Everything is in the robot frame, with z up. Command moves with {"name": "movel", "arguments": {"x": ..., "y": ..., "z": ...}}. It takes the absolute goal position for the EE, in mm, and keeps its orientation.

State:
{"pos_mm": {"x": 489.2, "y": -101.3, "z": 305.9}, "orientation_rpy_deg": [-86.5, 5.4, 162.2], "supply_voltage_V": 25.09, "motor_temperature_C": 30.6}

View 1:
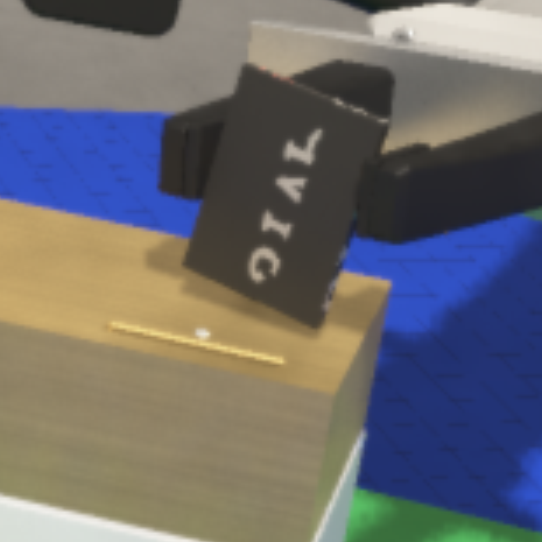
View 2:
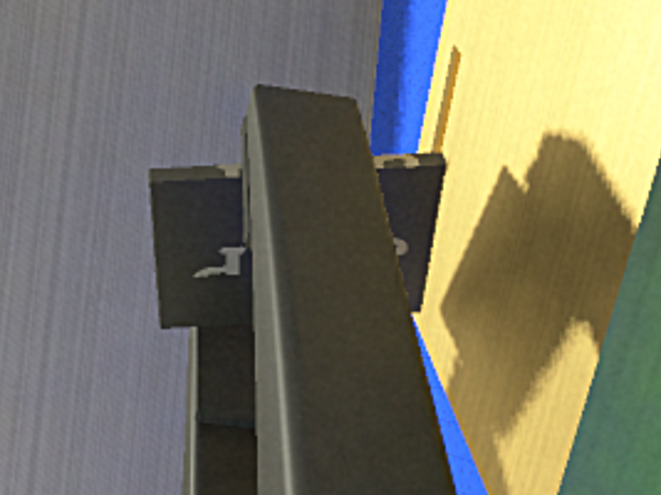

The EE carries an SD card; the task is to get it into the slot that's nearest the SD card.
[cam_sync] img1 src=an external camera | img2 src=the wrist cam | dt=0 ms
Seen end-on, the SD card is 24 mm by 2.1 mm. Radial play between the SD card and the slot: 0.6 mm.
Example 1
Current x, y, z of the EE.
{"x": 489.2, "y": -101.3, "z": 305.9}
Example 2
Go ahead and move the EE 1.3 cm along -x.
{"name": "movel", "arguments": {"x": 476.2, "y": -101.3, "z": 305.9}}
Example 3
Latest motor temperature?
30.6 C
